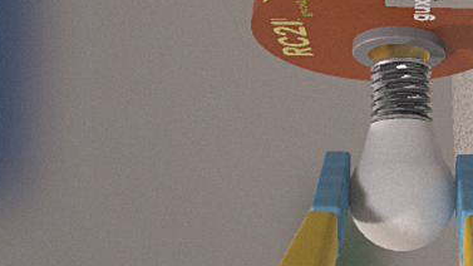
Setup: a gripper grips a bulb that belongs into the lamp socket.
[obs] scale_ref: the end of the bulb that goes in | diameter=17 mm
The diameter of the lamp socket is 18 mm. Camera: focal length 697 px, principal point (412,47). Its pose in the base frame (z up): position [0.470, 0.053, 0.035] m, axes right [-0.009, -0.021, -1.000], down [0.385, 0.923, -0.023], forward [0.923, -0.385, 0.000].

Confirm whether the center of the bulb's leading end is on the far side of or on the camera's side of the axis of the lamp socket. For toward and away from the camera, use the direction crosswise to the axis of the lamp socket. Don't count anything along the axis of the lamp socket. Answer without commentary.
camera's side
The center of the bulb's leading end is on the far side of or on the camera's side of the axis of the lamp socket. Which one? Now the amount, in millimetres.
camera's side, 8 mm
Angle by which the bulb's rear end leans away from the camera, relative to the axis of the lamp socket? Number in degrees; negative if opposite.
3
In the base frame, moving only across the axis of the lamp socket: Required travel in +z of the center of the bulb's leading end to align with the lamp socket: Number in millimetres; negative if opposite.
1
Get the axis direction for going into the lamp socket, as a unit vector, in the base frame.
[0.00, -1.00, 0.00]
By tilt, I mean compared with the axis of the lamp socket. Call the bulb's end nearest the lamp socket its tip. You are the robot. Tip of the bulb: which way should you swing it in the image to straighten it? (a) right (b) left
a
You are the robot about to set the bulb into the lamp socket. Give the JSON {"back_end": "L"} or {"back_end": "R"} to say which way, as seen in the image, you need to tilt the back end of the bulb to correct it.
{"back_end": "L"}
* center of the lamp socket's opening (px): (398,55)
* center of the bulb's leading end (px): (401,65)
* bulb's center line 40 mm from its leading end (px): (402,214)
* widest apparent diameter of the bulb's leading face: 56 px
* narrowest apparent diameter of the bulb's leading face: 17 px
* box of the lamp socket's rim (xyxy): [367, 43, 429, 67]
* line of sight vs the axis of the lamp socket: 68°
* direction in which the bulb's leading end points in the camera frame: [-0.01, -0.94, 0.34]
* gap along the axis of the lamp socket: 6 mm
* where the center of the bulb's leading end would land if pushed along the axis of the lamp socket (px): (401,44)
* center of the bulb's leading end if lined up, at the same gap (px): (398,75)
